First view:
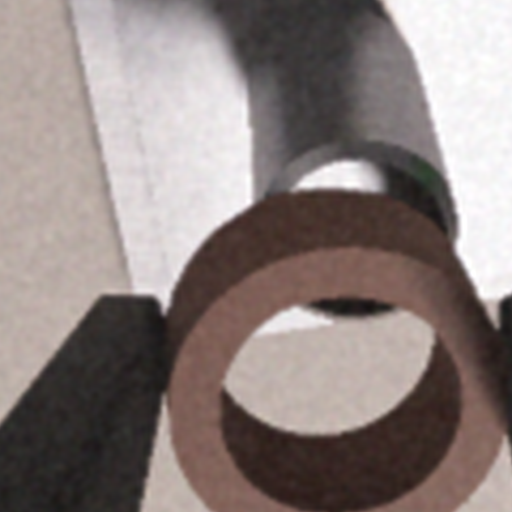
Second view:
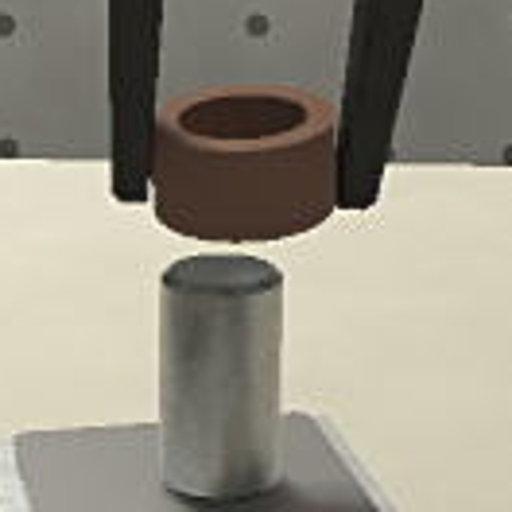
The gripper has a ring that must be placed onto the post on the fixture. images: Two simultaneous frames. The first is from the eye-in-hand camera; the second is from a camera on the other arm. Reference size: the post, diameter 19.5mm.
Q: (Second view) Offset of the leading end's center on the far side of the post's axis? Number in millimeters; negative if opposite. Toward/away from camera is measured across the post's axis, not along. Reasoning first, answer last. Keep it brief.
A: The second view: leading end at (244, 207), post at (221, 268)
The first view: leading end at (323, 334), post at (358, 241)
Let g be the gap along the axis, d the offset away from the second view's camera, and s the offset to the right in the second view
s ≈ 3.4 mm
In the second view it looks 9.7 mm out along the axis: 0.95 g + 0.3 d = 9.7
In the first view it looks 7.8 mm out along the axis: 0.48 g + 0.85 d - 0.2 s = 7.8
Solving: g = 8.6 mm, d = 5.1 mm
Answer: 5.1
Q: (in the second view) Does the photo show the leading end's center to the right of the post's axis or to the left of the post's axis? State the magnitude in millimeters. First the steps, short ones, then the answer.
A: Leading end at (244, 207), post at (221, 268)
Gap along the axis ≈ 8.6 mm
Pushed straight on, it lands at (243, 259)
Its miss has a component of 21.6 px to the right
Scale that way ≈ 6.33 px/mm
Offset = 21.6 / 6.33 = 3.4 mm
Answer: Right, 3.4 mm
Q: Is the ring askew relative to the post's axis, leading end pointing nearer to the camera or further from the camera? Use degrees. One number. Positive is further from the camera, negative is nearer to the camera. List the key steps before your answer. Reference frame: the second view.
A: If it were straight, the ring would be seen about 74° from end-on
It's seen about 67° from end-on
Its tail end leans 74 - 67 = 7° nearer to the camera, so its leading end points further from the camera
Answer: 7
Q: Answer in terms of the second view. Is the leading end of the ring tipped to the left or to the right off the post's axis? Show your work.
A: Leading end at (244, 207)
10 mm back along its center line: (242, 147)
If it were straight, that would be at (245, 145)
The difference has a component of 2.4 px to the left
At about 6.46 px/mm, that's 2.4 / 6.46 = 0.4 mm
Its tail end leans asin(0.4 / 10) = 2° that way, so its leading end points to the right
Answer: Right
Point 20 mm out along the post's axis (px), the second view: (223, 143)
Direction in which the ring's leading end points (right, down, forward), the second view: [0.08, 0.87, 0.49]
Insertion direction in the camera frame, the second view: [0.03, 0.92, 0.38]
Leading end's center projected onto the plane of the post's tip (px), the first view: (317, 287)
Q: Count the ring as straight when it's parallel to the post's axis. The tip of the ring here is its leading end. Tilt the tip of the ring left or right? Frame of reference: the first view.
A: Right
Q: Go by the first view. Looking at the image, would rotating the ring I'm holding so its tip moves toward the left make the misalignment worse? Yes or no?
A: Yes
